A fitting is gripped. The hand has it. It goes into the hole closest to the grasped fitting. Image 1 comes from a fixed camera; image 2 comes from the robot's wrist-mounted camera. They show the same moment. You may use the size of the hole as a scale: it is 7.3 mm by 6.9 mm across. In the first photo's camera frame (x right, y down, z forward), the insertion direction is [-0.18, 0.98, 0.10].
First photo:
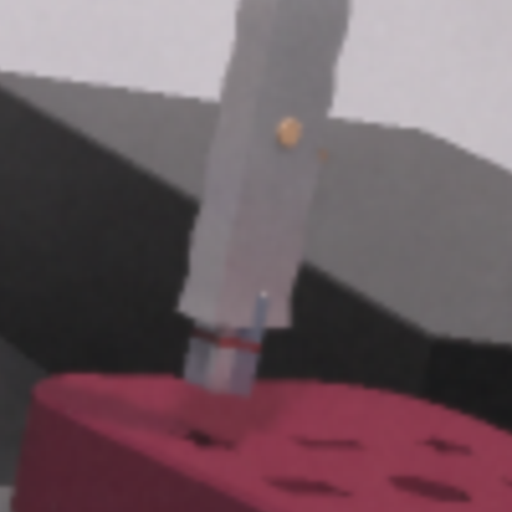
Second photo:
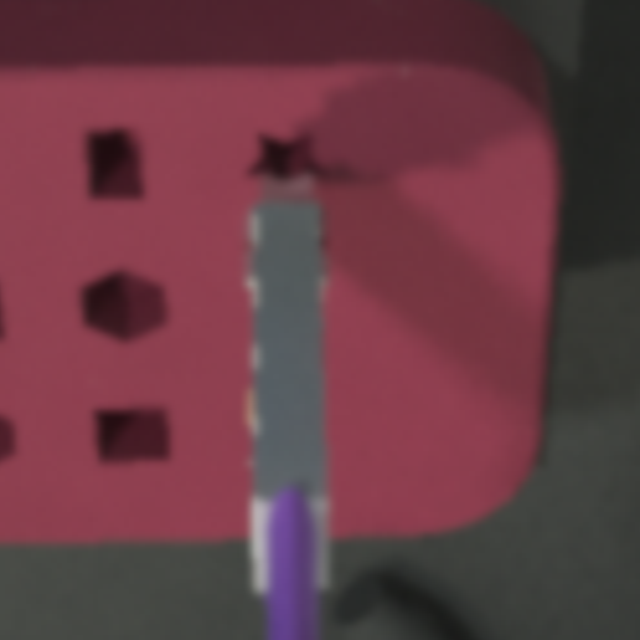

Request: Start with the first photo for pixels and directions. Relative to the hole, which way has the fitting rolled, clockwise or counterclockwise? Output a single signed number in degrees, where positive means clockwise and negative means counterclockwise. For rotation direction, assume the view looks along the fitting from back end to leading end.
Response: 0
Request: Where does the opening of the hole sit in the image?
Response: (208, 441)
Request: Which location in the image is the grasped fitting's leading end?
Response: (218, 387)
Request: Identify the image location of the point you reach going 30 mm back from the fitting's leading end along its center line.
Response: (282, 68)
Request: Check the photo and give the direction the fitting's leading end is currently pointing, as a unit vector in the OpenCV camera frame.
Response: [-0.18, 0.98, 0.10]
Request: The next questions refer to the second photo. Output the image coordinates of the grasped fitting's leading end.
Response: (286, 200)
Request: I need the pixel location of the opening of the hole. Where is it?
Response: (286, 162)
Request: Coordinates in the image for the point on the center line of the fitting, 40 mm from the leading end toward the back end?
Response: (291, 563)
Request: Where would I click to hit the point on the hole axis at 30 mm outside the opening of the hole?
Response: (289, 410)
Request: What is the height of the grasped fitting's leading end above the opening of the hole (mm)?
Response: 5.1 mm
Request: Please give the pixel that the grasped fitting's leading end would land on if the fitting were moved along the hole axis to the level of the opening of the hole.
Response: (286, 162)
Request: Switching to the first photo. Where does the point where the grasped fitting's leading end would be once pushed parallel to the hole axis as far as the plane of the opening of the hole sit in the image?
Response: (208, 441)
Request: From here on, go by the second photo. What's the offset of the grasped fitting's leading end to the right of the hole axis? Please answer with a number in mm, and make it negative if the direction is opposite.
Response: 0.0
